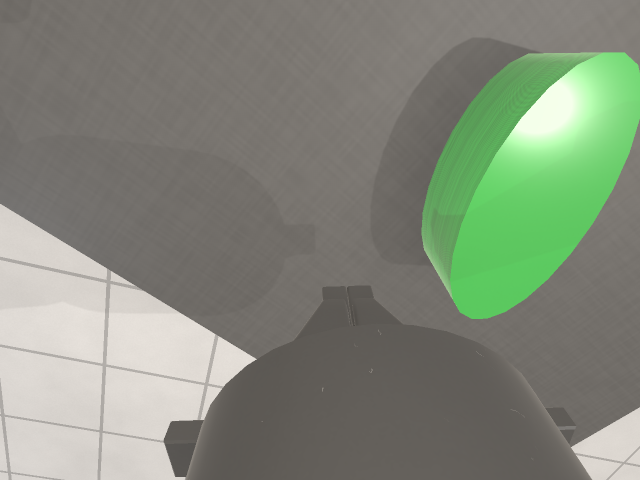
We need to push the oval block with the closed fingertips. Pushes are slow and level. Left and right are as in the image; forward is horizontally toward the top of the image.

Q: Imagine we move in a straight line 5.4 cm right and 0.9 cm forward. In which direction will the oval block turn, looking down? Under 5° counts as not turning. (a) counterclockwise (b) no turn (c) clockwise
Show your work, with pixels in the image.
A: The push goes from (346, 293) to (487, 272).
In the image, it goes mostly right.
The center of mass is at (507, 187). Projected to the push's height, it's at (528, 201).
The push's line passes below the center of mass.
Pushing right, below the center of mass, turns it counterclockwise.
Answer: a

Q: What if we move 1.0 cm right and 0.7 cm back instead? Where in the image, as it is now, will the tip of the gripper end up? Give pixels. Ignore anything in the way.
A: (372, 307)

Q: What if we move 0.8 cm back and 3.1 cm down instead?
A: (340, 269)
